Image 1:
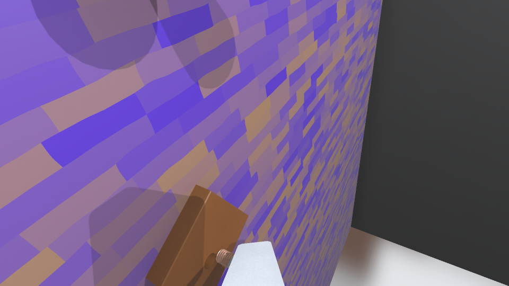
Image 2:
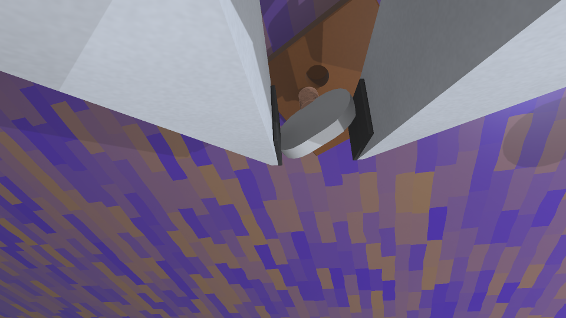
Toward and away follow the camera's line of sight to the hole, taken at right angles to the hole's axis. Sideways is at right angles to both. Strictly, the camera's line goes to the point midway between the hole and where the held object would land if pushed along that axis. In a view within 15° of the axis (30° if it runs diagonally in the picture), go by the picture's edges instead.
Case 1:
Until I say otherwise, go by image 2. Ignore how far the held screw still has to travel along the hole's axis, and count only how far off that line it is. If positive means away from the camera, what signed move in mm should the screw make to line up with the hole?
-7.3 mm
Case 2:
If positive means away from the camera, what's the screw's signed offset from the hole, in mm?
+7.3 mm
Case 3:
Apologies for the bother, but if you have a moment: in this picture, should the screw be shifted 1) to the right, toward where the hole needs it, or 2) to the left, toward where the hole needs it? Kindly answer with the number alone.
1
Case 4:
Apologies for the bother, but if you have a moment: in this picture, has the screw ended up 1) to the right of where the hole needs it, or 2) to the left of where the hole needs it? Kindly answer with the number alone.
2
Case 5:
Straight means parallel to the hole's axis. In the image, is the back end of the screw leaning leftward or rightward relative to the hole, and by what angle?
Rightward, 5°
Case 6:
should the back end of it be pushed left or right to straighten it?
left
